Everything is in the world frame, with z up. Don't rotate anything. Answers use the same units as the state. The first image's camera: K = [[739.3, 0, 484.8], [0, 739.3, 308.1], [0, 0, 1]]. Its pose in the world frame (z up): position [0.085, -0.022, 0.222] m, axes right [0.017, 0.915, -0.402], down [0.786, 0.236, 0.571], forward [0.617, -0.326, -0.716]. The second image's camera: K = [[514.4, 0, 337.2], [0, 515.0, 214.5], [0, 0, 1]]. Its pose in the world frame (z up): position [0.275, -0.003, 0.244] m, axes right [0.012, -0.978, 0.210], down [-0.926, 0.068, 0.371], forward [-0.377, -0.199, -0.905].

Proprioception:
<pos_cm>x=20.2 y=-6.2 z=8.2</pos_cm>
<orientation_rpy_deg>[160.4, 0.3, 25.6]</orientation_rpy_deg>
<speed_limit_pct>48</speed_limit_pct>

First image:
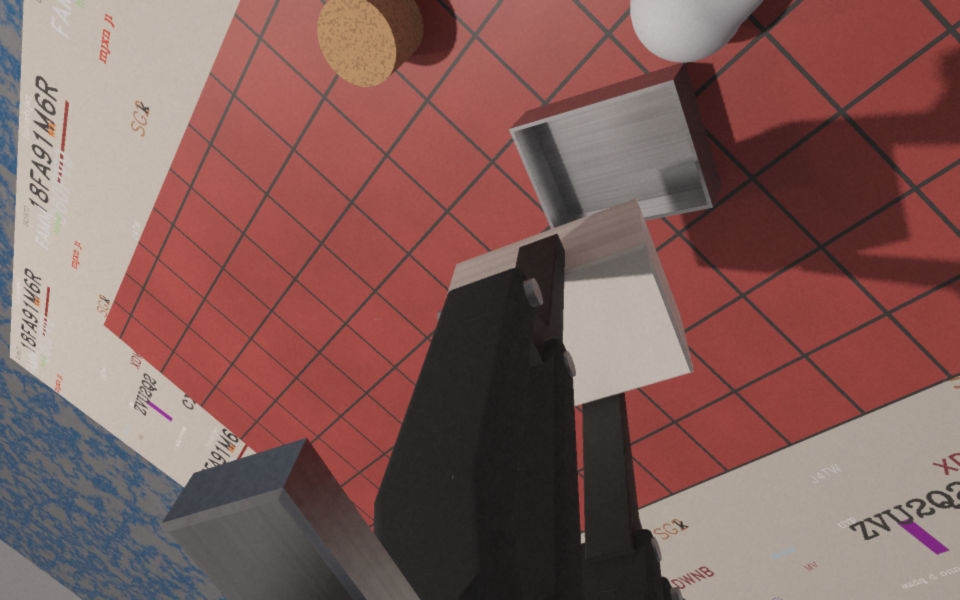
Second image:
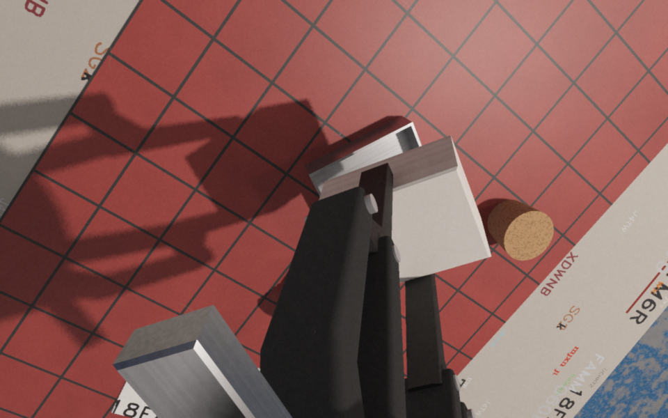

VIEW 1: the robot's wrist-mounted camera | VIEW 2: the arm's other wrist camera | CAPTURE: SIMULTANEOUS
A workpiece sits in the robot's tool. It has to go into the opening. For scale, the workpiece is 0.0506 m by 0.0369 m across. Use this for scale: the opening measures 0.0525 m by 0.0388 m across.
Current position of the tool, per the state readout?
x=20.2 y=-6.2 z=8.2

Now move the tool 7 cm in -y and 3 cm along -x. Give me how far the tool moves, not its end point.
x=-3.0 y=-7.0 z=0.0
